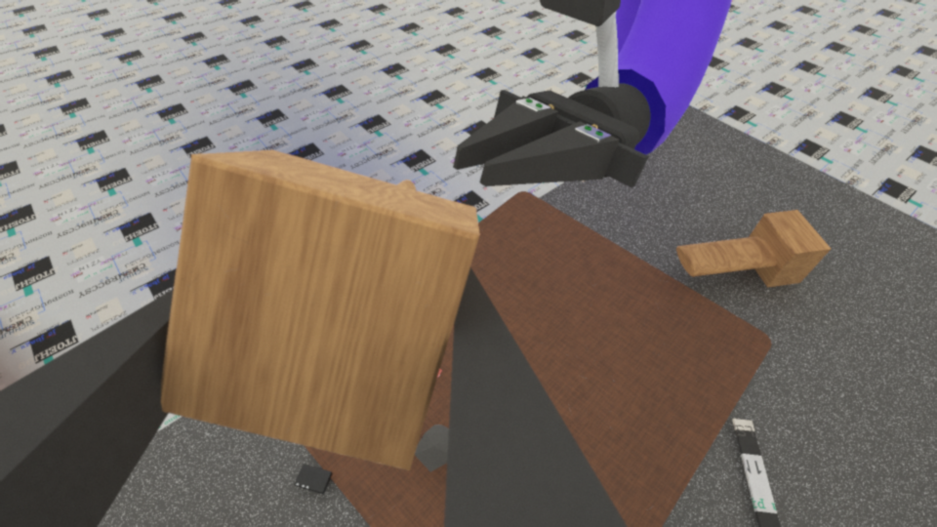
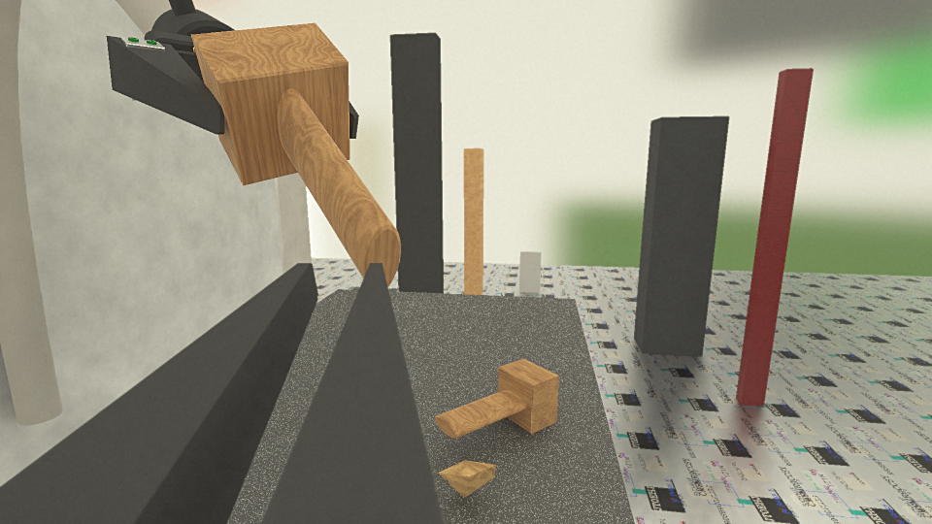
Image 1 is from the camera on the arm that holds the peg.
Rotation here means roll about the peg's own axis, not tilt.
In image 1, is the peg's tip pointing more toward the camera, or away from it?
away
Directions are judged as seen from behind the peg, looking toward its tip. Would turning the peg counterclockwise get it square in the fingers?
yes
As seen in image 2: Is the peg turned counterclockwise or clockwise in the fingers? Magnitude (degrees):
counterclockwise, 16°
